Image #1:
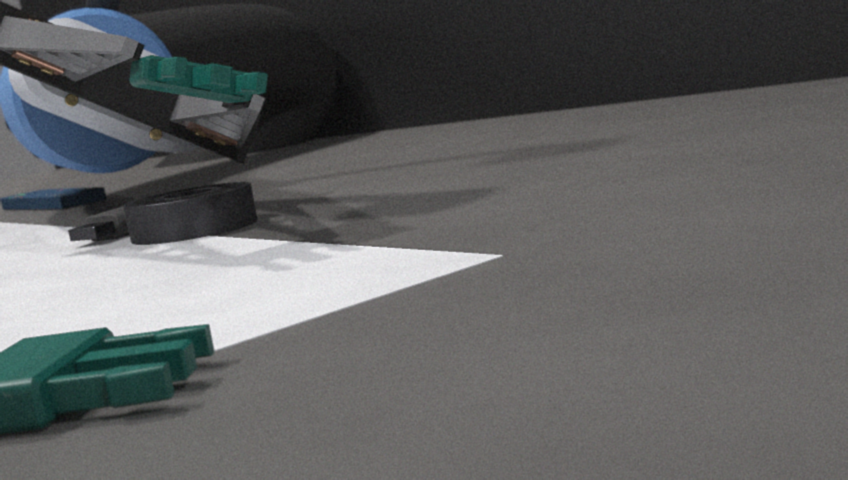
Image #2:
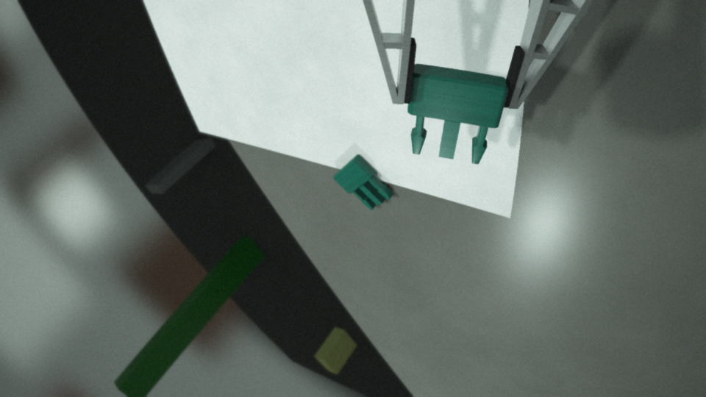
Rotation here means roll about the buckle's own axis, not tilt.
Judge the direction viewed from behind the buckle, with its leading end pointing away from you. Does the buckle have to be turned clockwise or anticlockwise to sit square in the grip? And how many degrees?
anticlockwise, 14°

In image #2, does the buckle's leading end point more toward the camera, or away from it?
away

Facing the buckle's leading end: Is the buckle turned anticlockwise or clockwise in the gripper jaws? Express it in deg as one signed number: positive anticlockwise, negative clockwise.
14
